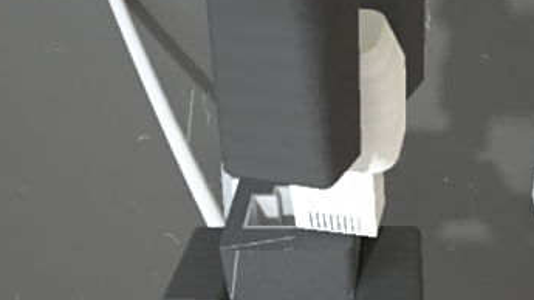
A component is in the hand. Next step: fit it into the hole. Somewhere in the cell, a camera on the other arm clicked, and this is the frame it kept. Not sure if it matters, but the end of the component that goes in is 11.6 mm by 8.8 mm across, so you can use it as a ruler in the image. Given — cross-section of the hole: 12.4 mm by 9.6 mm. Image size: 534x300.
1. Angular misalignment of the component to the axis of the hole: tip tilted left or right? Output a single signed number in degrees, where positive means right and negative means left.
2.0
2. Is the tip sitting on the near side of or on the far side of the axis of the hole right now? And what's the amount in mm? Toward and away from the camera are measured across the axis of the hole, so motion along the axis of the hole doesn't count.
near side, 4.1 mm
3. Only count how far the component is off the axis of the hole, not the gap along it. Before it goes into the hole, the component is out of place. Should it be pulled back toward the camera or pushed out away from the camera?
Pushed out
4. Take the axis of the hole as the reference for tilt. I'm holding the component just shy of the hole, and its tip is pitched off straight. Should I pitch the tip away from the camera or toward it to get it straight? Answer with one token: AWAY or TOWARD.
TOWARD
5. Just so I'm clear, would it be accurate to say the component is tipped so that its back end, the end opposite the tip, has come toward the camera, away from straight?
Yes
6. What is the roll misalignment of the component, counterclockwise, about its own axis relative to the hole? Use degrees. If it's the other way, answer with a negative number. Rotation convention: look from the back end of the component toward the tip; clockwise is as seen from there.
-9.6
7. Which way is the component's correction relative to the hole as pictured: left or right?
Left
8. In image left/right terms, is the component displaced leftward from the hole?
No
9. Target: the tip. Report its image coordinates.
(341, 215)
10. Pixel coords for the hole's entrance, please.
(291, 210)
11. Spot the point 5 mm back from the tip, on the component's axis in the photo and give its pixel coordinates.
(338, 191)
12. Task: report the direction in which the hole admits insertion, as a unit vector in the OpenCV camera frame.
[0.00, 0.77, 0.63]
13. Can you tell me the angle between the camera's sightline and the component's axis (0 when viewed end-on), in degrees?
42.7 degrees
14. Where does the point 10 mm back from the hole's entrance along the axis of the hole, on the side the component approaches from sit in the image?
(284, 155)
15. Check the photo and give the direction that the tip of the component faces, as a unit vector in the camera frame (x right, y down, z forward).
[0.01, 0.65, 0.76]
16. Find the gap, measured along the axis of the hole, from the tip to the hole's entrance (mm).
1.3 mm
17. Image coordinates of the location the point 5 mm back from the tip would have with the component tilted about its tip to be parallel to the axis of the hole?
(339, 187)
